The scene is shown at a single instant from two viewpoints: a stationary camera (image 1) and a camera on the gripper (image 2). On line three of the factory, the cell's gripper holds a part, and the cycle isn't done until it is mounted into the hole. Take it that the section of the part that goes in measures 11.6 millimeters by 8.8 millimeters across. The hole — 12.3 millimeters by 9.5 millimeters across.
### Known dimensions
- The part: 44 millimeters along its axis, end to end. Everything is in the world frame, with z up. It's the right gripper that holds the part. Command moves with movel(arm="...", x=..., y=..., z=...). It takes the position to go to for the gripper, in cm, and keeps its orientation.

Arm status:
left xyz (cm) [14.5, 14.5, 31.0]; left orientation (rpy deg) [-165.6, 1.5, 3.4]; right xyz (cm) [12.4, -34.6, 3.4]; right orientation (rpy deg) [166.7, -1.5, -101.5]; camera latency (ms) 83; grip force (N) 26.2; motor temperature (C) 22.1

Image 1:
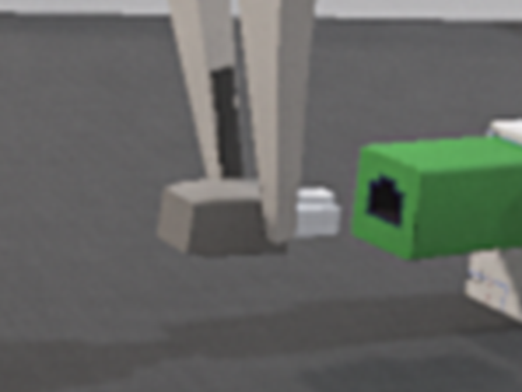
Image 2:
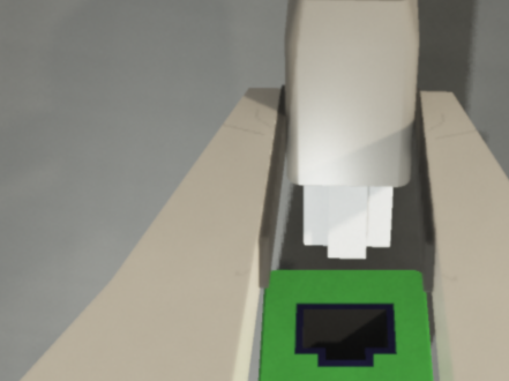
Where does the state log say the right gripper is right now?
[12.4, -34.6, 3.4]

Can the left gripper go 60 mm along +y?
movel(arm="left", x=14.5, y=20.5, z=31.0)
